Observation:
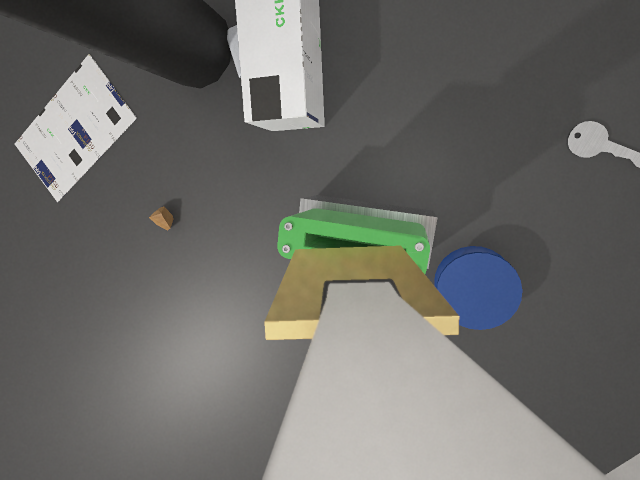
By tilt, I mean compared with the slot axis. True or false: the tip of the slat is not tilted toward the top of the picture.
False
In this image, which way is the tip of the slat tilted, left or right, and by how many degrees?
Left, 12 degrees
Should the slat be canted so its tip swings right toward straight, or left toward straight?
Right
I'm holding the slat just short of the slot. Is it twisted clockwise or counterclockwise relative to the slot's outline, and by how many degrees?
Counterclockwise, 9 degrees.
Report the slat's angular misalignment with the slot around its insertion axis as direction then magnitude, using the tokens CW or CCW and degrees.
CCW 9
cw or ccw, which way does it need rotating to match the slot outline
cw
